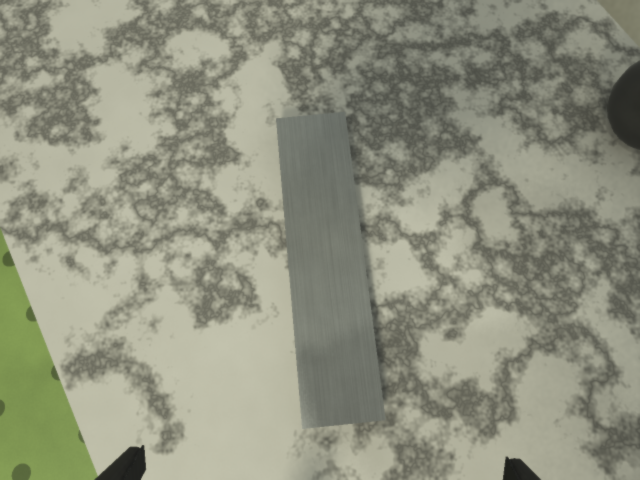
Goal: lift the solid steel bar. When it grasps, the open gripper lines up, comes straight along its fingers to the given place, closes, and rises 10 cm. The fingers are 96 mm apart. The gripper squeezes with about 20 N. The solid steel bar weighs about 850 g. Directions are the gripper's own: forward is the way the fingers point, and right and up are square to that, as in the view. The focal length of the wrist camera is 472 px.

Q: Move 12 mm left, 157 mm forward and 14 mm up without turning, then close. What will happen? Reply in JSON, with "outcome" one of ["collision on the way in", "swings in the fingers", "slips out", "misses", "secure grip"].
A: {"outcome": "secure grip"}

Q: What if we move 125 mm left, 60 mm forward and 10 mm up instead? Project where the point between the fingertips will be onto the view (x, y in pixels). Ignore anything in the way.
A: [6, 324]
